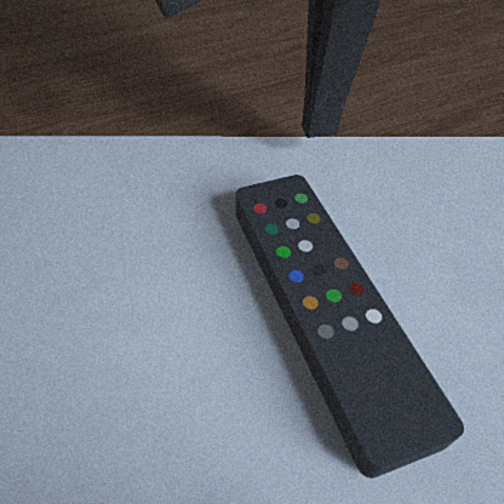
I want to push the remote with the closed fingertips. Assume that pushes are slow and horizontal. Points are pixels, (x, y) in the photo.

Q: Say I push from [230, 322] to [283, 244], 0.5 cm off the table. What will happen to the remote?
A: It slides, and turns clockwise by about 15° (seen from above).
